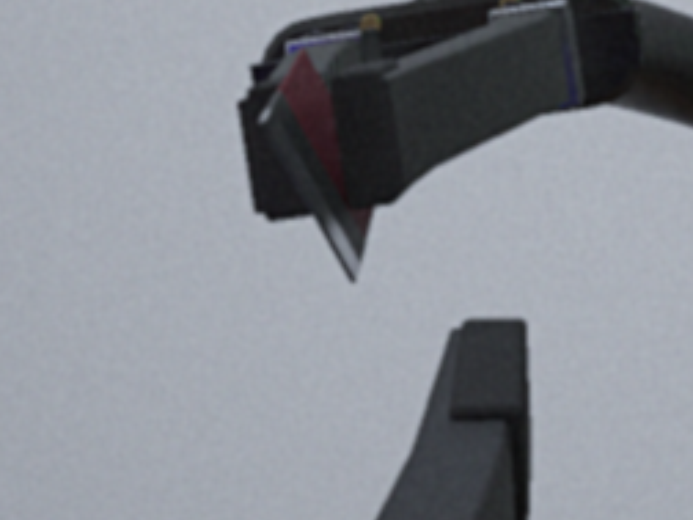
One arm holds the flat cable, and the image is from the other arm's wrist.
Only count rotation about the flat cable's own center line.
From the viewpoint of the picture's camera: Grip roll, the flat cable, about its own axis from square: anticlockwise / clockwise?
Anticlockwise
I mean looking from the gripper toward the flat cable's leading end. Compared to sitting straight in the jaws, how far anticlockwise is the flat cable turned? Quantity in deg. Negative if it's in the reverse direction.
-15
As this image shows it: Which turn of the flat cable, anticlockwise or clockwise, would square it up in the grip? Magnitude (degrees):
Clockwise, 15°
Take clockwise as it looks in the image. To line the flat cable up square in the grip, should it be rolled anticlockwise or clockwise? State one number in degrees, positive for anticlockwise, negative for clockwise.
-15
